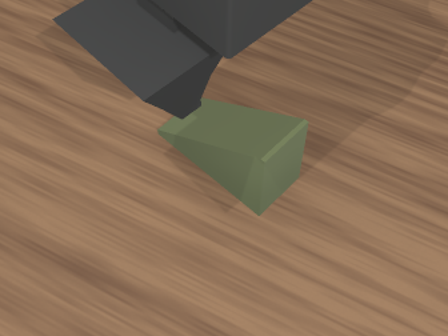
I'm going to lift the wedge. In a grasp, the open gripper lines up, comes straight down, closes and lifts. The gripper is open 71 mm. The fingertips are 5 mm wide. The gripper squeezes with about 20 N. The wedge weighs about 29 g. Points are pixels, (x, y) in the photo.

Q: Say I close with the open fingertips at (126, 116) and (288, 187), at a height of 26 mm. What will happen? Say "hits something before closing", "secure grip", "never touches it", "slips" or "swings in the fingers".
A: slips
